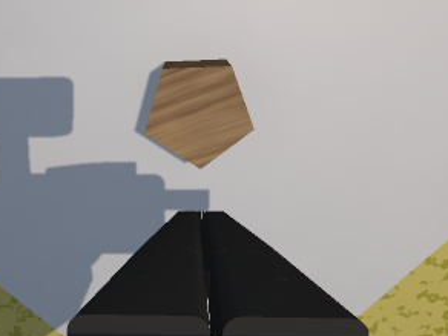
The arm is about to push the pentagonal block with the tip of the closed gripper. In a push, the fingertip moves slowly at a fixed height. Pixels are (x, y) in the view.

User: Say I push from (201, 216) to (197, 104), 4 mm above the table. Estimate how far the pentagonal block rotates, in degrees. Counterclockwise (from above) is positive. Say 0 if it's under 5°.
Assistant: 0
